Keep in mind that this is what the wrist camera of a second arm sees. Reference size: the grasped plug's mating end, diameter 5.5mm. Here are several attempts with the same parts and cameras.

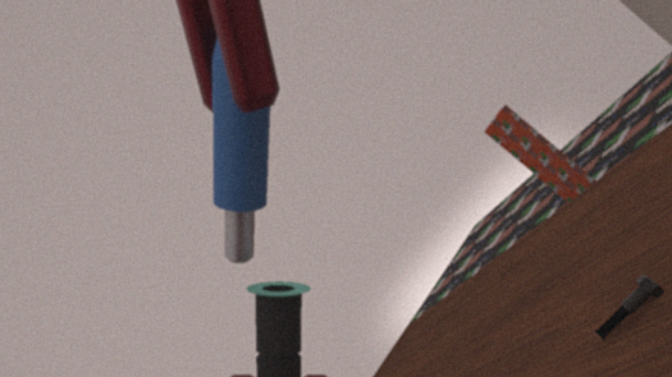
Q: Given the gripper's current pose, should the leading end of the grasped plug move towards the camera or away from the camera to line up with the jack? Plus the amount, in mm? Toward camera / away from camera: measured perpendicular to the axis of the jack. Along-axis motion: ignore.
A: 3 mm towards
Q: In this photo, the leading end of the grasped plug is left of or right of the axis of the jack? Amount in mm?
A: 7 mm left
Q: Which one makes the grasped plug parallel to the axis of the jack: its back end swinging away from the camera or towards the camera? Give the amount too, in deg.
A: 13.5° away

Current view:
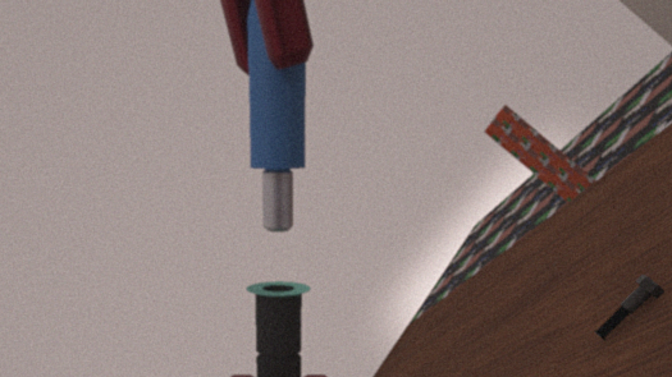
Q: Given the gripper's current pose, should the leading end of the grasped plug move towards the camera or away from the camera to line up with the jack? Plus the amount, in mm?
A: 0 mm
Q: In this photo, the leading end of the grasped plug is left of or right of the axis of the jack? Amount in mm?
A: 0 mm
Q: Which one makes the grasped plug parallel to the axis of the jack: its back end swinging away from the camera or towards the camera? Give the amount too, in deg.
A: 0.0°

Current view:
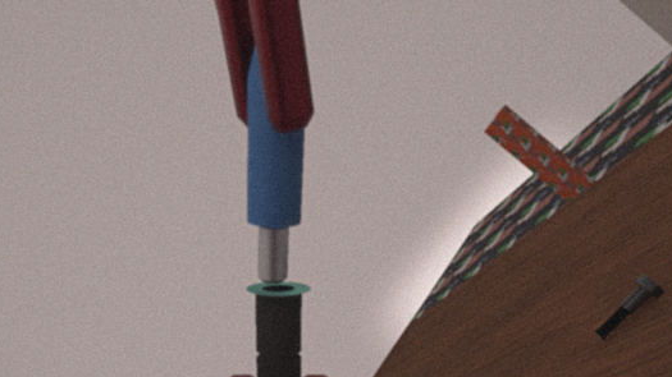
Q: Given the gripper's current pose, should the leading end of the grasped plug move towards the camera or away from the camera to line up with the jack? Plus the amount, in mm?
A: 1 mm away
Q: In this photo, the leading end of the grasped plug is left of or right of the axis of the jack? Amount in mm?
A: 1 mm left
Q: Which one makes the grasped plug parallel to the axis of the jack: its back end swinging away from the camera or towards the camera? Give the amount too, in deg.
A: 5.7° away

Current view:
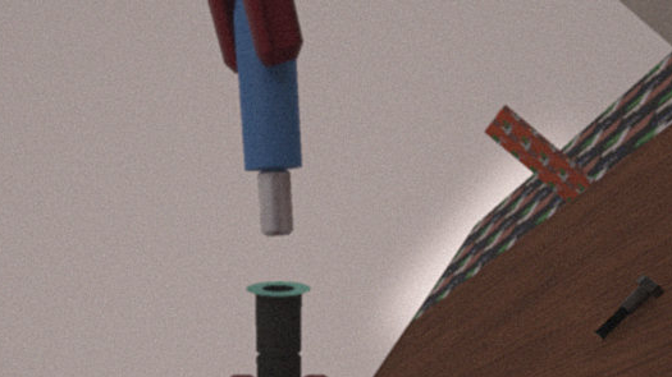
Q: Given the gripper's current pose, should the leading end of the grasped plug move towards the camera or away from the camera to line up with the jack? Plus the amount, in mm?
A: 8 mm away
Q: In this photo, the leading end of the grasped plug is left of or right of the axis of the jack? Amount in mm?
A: 0 mm
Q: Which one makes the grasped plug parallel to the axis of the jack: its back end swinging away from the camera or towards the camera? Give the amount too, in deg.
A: 7.5° towards

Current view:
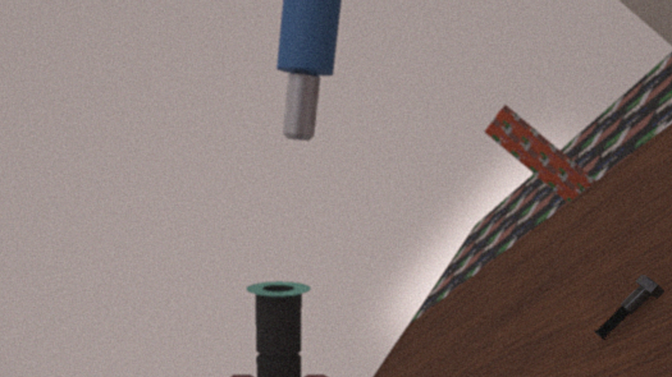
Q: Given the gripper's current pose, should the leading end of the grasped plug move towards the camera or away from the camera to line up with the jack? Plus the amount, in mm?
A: 0 mm
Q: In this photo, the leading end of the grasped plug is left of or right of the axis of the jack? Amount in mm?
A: 4 mm right
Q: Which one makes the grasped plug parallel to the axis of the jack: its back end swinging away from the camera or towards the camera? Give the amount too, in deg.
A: 3.0° towards

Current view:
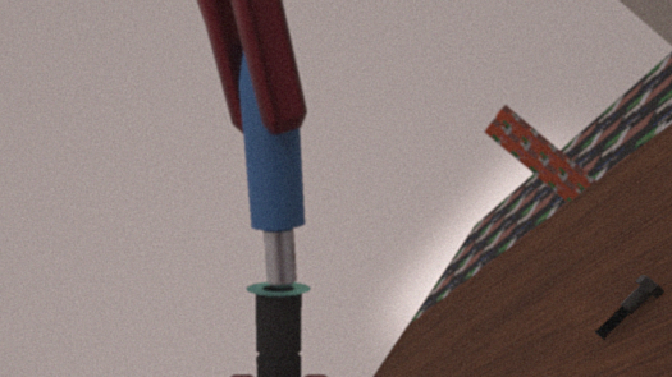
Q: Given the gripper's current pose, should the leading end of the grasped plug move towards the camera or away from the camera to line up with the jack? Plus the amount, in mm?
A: 2 mm away
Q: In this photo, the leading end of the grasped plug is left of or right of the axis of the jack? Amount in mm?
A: 1 mm right
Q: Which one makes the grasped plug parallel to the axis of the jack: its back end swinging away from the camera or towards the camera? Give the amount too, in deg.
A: 3.2° away
